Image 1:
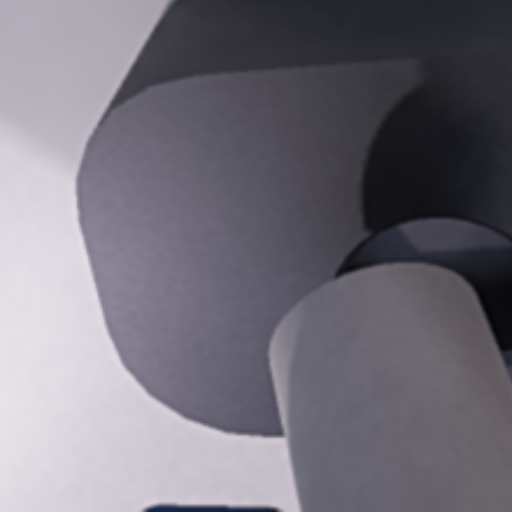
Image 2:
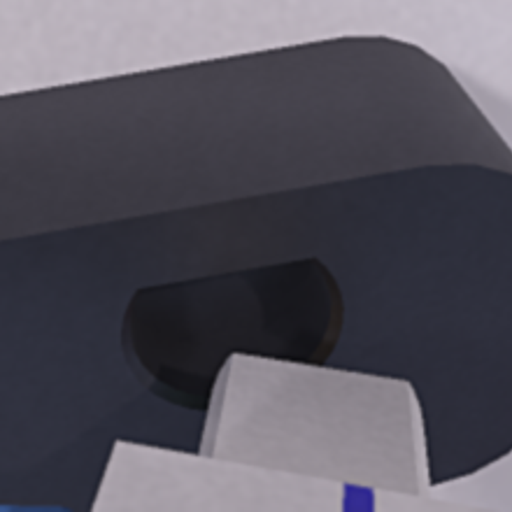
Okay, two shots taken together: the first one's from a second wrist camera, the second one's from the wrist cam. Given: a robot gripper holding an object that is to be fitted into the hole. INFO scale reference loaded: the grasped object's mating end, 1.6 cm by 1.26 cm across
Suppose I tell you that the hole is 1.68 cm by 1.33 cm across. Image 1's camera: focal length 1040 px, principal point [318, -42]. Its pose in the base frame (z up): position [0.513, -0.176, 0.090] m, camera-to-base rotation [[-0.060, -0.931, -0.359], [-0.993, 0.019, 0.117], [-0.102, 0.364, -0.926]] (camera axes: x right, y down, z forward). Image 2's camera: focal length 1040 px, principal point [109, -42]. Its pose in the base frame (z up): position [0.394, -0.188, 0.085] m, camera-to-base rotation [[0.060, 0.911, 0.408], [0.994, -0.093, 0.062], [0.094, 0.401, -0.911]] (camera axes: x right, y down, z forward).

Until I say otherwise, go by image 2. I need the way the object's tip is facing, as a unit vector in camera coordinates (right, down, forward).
[0.22, -0.17, 0.96]
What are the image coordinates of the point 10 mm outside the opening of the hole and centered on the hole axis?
[261, 427]
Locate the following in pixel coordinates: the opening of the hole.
[233, 327]
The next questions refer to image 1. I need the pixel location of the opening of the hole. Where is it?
[442, 311]
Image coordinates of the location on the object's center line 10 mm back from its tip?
[414, 463]
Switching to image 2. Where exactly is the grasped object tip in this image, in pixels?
[314, 421]
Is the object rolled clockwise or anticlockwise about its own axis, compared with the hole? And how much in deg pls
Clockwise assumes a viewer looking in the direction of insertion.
clockwise, 10°
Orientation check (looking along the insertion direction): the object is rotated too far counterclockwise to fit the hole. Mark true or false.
False
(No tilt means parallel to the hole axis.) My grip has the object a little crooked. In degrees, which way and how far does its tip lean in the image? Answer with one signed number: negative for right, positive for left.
-13°
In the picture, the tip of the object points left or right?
right
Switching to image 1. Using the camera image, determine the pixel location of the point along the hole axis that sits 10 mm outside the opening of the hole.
[443, 406]
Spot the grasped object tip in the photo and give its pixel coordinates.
[375, 335]
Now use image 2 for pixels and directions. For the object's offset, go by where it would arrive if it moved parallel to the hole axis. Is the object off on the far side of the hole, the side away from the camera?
Yes
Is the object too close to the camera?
No.
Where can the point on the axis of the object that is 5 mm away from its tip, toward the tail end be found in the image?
[312, 462]
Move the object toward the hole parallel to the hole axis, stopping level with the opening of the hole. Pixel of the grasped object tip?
[291, 354]
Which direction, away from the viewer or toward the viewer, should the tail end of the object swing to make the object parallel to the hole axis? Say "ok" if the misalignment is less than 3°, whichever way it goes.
away
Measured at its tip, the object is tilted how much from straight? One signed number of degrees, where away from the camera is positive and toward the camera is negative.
+19°
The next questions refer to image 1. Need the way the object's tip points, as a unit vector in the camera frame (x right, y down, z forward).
[-0.21, -0.57, 0.80]
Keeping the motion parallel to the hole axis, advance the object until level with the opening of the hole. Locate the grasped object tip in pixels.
[380, 274]
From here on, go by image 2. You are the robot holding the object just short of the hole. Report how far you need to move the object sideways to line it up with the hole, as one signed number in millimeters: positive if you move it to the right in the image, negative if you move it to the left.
-4.0 mm
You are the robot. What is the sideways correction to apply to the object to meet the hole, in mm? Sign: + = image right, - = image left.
-4.0 mm
